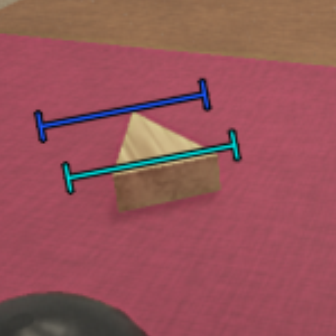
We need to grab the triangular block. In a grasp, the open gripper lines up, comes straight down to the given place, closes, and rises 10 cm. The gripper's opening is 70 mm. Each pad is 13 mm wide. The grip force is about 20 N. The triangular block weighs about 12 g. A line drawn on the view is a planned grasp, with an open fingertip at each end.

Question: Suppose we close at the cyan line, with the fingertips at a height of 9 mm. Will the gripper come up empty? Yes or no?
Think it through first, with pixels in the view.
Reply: Open fingertips: (68, 178) and (234, 145)
Way in: clear.
The fingers overlap it by 7 mm from their tips.
Width at the pads: 32 mm
Once gripped, the pads press on it about 20° from head-on.
Weight: about 12 g
Center of mass: (156, 163), 1 mm horizontally from the middle of where it's gripped
The pads can hold that.
Answer: No
